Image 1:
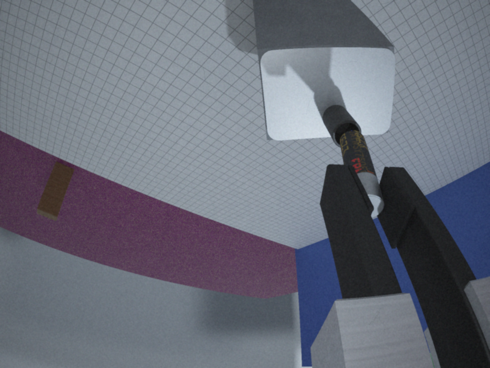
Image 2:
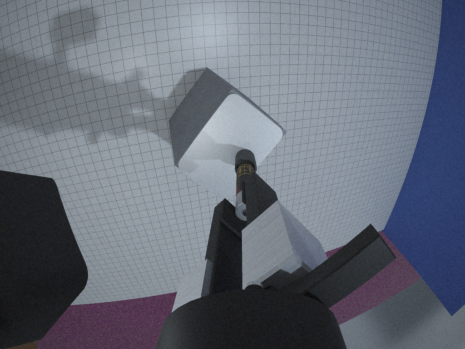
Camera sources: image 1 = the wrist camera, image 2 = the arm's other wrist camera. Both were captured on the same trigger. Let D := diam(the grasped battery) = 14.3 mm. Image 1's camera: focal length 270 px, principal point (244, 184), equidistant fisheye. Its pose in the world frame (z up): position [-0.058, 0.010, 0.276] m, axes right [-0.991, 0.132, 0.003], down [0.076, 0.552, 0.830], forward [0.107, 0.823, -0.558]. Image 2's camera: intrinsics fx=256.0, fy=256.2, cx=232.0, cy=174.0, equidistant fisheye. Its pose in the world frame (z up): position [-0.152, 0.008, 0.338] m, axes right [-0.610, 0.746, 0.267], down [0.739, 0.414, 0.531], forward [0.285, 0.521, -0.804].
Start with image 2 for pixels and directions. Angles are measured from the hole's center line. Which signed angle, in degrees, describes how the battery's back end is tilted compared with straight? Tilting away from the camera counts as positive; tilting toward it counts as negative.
+10.1°
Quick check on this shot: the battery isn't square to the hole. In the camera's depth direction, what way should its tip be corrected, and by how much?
Away from the camera, 10.1°
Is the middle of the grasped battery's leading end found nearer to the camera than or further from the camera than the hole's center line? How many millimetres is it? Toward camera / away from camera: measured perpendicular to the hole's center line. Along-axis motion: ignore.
nearer, 0.3 mm
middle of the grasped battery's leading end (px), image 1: (352, 141)
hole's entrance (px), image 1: (347, 134)
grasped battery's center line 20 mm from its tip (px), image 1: (357, 163)
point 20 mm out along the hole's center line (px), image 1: (357, 151)
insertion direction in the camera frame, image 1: [0.05, -0.57, 0.82]
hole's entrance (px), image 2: (245, 168)
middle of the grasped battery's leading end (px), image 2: (245, 171)
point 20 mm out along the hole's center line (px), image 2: (246, 177)
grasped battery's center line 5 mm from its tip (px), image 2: (245, 175)
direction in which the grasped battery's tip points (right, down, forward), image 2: [0.03, -0.50, 0.86]
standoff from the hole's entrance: 9.4 mm
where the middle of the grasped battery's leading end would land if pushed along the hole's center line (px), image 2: (245, 168)
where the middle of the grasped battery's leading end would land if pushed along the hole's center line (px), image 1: (347, 134)
